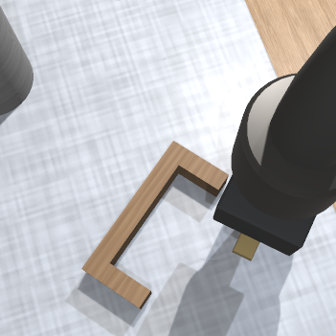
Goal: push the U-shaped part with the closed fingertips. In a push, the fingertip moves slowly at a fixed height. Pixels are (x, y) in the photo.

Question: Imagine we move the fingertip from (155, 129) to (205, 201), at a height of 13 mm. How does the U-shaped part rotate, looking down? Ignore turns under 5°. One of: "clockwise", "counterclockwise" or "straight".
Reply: clockwise
